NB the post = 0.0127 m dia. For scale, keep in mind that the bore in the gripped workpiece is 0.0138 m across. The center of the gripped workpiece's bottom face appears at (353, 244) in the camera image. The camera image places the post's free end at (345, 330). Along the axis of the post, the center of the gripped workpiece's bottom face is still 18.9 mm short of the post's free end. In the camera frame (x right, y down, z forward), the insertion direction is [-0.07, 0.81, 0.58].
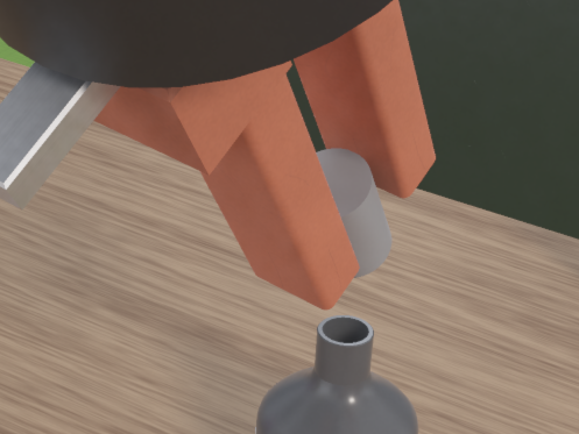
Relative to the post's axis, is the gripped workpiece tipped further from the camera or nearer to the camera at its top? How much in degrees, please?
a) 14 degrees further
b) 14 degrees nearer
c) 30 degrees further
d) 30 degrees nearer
d
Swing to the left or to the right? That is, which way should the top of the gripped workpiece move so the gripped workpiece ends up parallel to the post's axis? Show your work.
Leading end at (353, 244)
20 mm back along its center line: (334, 194)
If it were straight, that would be at (360, 160)
The difference has a component of 23.3 px to the left
At about 4.91 px/mm, that's 23.3 / 4.91 = 4.7 mm
Its top leans asin(4.7 / 20) = 14° that way, so its leading end points to the right
=> right
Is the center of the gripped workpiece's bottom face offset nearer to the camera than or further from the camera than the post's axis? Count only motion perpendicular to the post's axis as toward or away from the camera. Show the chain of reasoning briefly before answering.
Leading end at (353, 244), post at (345, 330)
Gap along the axis ≈ 18.9 mm
Pushed straight on, it lands at (347, 318)
Its miss has a component of 11.8 px further from the camera
Scale that way ≈ 2.44 px/mm
Offset = 11.8 / 2.44 = 4.8 mm
=> further
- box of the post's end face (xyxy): [317, 314, 374, 346]
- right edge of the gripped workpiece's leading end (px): (391, 243)
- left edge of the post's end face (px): (317, 327)
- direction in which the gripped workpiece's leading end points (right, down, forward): [0.21, 0.42, 0.89]
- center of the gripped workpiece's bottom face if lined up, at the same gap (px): (352, 255)
